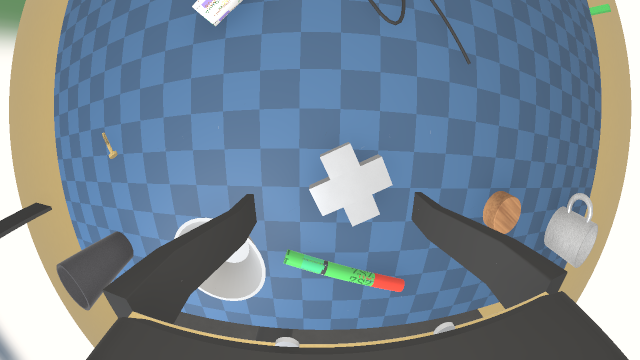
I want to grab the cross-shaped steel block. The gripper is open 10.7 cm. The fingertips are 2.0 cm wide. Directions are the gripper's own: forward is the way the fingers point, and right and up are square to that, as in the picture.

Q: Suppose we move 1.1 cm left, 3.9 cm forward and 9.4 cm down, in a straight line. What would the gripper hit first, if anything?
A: The bowl
